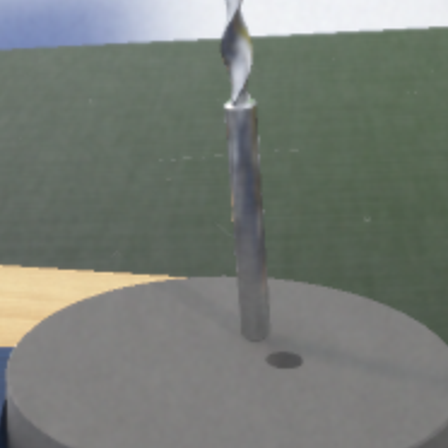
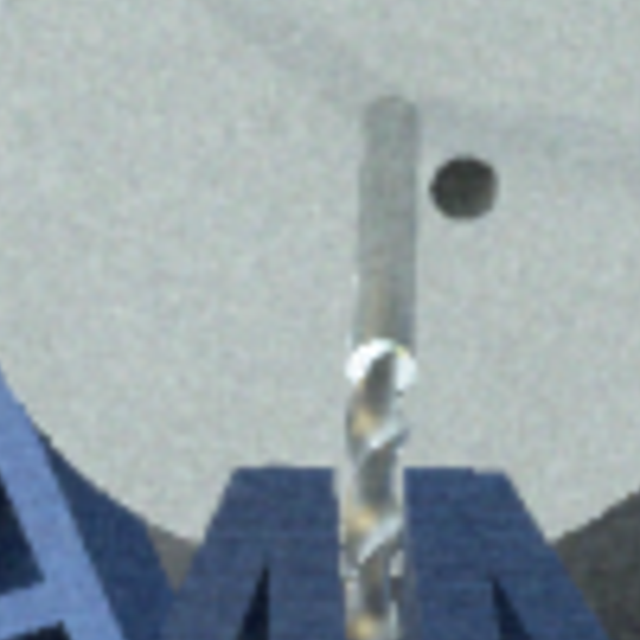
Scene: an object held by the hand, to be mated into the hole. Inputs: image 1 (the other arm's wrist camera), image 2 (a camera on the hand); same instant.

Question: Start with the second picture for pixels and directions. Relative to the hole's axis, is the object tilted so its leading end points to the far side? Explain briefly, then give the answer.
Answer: If it were straight, the object would be seen about 23° from end-on
It's seen about 28° from end-on
Its rear end leans 28 - 23 = 5° to the far side, so its leading end points to the near side
Answer: no
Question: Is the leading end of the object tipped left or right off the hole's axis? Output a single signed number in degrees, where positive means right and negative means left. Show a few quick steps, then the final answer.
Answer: Leading end at (390, 118)
30 mm back along its center line: (380, 399)
If it were straight, that would be at (418, 355)
The difference has a component of 43.4 px left
At about 20.22 px/mm, that's 43.4 / 20.22 = 2.1 mm
Its rear end leans asin(2.1 / 30) = 4° that way, so its leading end points right
Answer: 4
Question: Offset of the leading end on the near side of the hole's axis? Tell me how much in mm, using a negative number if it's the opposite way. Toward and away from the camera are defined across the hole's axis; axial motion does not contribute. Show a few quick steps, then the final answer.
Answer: The second picture: leading end at (390, 118), hole at (465, 189)
The first picture: leading end at (256, 335), hole at (284, 360)
Let g be the gap along the axis, d the offset away from the second picture's camera, and s the offset to the right in the second picture
s ≈ -3.7 mm
In the second picture it looks -4.7 mm out along the axis: 0.41 g + 0.91 d + 0.02 s = -4.7
In the first picture it looks 2.6 mm out along the axis: 0.9 g - 0.43 d - 0.03 s = 2.6
Solving: g = 0.3 mm, d = -5.2 mm
Answer: 5.2
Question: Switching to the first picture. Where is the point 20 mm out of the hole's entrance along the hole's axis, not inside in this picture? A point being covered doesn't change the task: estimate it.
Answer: (289, 183)
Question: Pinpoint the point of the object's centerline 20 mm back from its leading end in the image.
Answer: (244, 169)
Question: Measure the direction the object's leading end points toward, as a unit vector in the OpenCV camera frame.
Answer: [0.08, 0.94, 0.32]
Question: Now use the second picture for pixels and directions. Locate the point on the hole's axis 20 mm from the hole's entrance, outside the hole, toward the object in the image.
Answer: (490, 344)
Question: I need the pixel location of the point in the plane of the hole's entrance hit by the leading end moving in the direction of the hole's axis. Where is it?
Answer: (390, 116)
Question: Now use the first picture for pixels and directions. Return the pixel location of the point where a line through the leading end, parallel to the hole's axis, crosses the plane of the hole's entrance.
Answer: (256, 337)
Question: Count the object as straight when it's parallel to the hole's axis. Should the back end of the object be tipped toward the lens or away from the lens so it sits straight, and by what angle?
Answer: Away from the lens, 4°
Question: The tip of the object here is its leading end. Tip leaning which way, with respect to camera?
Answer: Away from the camera.
